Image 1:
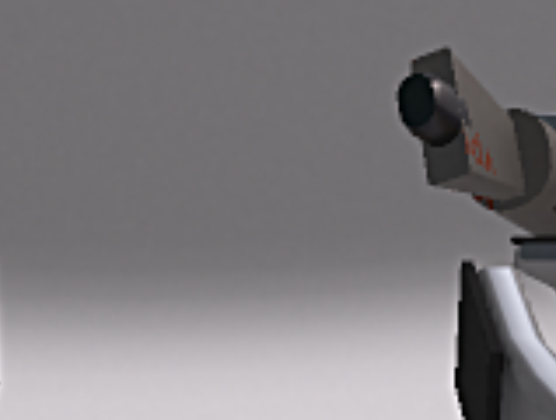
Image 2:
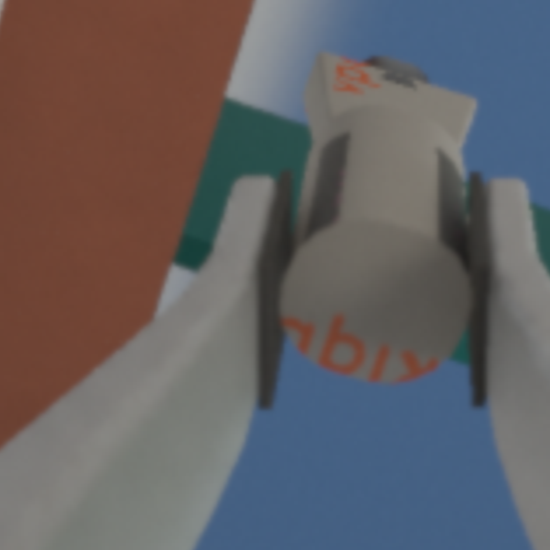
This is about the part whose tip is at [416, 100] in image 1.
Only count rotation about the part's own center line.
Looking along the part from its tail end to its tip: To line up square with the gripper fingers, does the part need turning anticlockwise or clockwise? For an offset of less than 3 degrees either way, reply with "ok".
anticlockwise
